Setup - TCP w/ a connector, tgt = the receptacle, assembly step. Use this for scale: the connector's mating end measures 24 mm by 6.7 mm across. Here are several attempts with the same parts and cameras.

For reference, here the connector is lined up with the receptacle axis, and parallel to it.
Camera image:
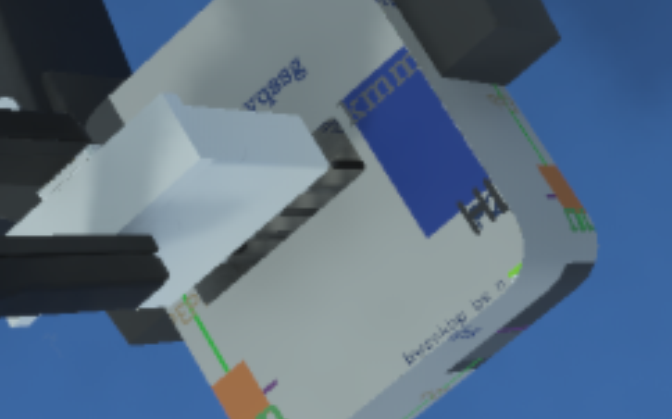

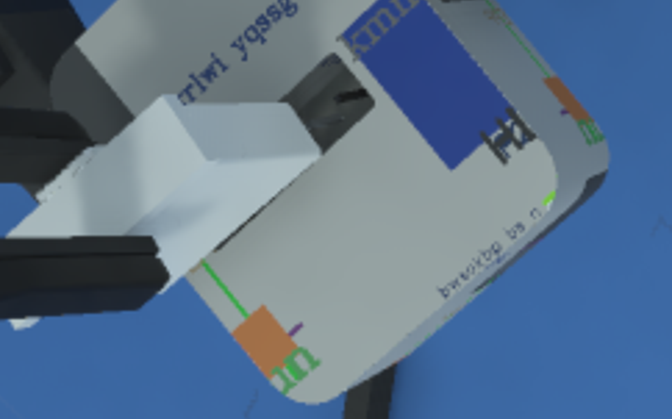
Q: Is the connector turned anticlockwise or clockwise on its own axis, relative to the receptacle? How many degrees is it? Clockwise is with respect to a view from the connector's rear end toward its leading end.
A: 2° clockwise
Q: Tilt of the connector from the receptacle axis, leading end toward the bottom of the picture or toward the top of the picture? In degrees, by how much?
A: 6° down
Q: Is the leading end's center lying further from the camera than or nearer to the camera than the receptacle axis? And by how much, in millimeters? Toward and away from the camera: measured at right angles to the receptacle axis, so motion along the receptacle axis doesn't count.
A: 6 mm further
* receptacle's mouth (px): (273, 153)

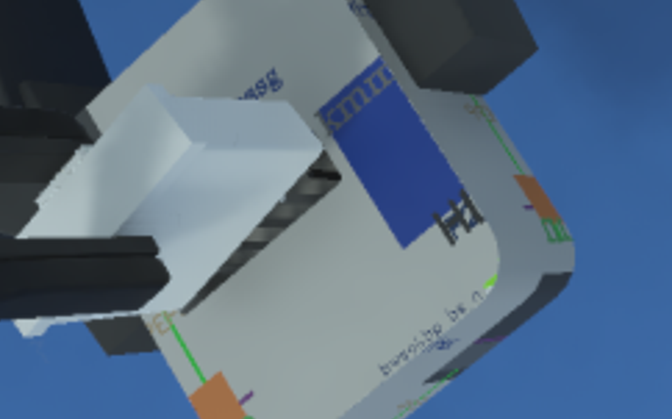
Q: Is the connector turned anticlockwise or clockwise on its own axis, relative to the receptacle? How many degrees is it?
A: 7° anticlockwise
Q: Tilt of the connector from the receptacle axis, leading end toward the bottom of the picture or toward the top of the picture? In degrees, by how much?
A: 2° up
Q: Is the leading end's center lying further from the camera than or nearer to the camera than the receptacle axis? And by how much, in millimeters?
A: 2 mm nearer
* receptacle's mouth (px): (245, 222)

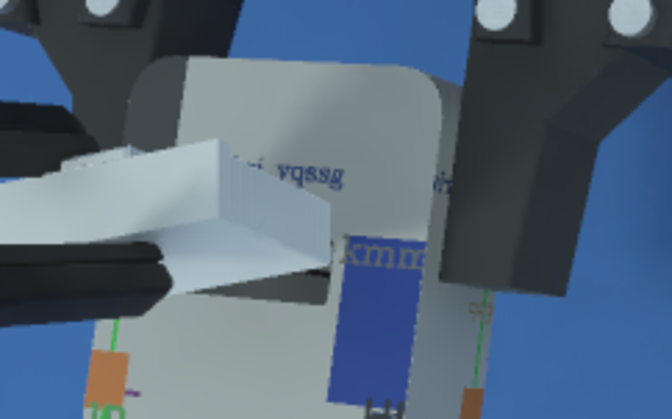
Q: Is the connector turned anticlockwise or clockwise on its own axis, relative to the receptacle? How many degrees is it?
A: 14° anticlockwise
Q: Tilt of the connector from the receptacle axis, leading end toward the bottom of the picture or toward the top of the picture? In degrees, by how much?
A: 7° down
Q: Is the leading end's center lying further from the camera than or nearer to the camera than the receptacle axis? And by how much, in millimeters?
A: 6 mm nearer
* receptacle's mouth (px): (232, 264)

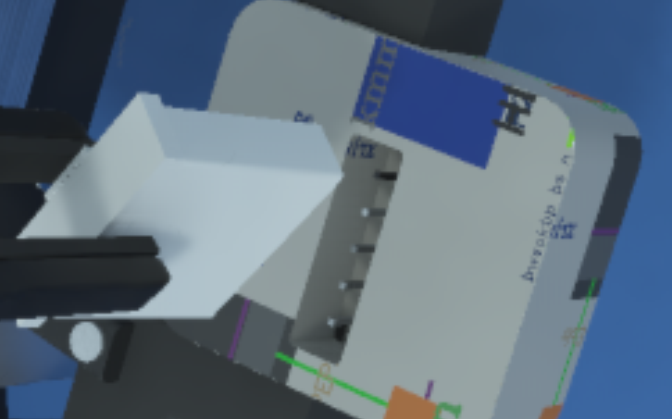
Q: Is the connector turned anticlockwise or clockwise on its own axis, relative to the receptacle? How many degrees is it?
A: 34° clockwise
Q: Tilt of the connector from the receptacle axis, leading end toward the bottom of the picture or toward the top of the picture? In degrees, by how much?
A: 3° down
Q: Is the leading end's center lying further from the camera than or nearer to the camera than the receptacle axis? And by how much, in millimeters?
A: 1 mm nearer
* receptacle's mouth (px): (345, 249)

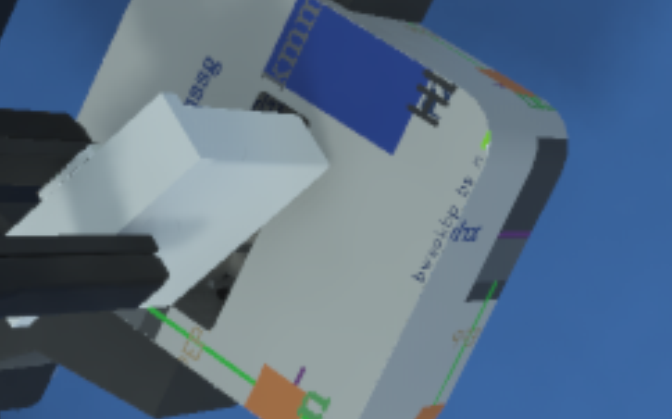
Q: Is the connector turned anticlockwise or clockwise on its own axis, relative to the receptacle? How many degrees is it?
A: 25° clockwise
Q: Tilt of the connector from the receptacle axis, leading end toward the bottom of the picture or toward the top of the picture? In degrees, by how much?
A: 0°
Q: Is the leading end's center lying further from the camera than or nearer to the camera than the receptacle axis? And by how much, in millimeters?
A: 0 mm
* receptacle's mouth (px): (235, 211)

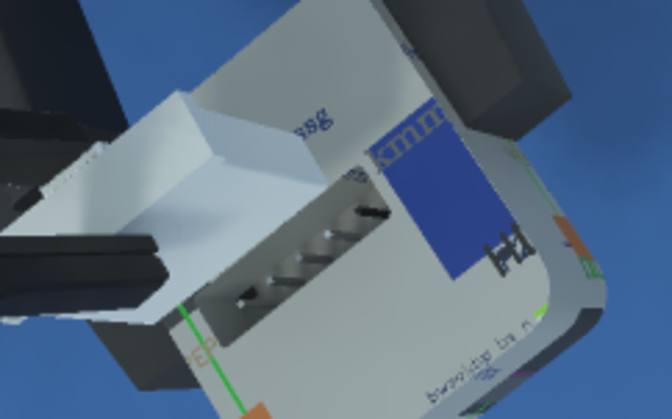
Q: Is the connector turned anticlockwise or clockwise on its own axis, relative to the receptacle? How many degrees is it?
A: 1° clockwise
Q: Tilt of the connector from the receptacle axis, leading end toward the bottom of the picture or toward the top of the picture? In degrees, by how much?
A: 2° down
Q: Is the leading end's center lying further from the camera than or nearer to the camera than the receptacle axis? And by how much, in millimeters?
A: 1 mm further
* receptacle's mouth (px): (291, 257)

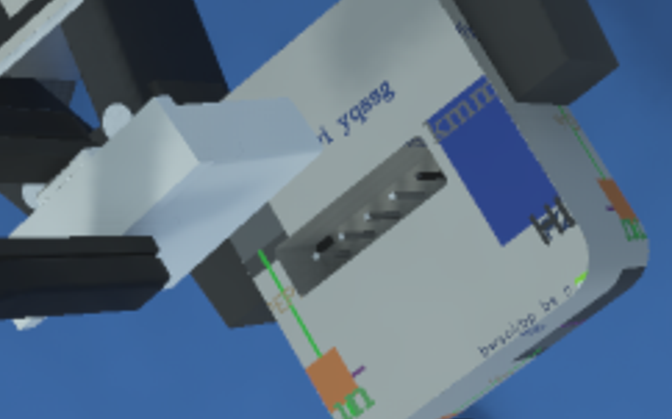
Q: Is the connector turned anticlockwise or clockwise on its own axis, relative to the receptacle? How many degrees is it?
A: 2° anticlockwise
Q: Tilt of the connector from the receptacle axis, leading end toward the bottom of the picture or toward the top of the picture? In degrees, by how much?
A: 4° up
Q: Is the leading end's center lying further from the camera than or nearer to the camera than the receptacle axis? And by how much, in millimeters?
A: 4 mm nearer
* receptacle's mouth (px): (359, 217)
